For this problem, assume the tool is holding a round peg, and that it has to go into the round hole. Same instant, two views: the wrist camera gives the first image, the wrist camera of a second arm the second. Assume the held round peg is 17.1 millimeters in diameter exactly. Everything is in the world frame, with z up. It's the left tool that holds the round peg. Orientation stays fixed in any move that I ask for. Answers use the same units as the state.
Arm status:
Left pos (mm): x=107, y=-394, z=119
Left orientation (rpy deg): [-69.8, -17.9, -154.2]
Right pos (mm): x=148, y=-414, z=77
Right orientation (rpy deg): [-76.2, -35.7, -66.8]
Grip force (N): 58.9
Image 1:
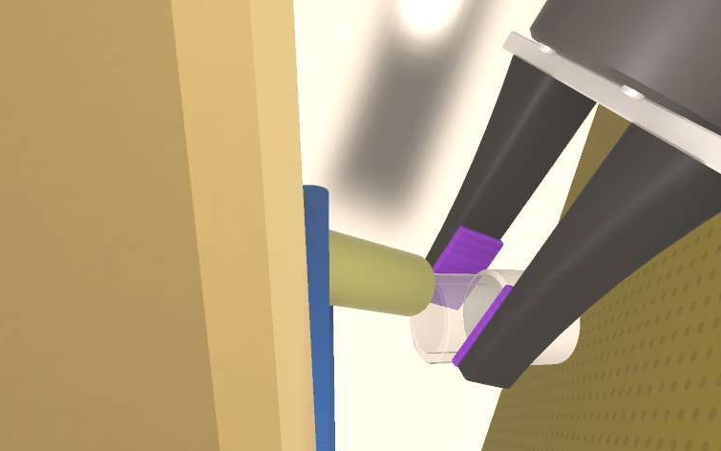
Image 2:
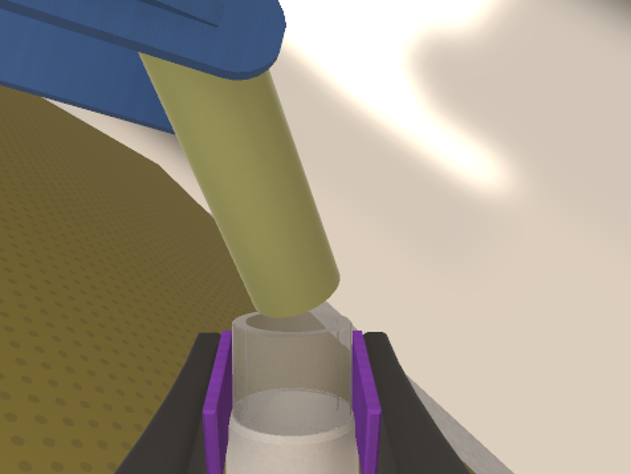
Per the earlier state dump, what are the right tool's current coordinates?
x=148, y=-414, z=77
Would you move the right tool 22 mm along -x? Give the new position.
x=126, y=-414, z=77
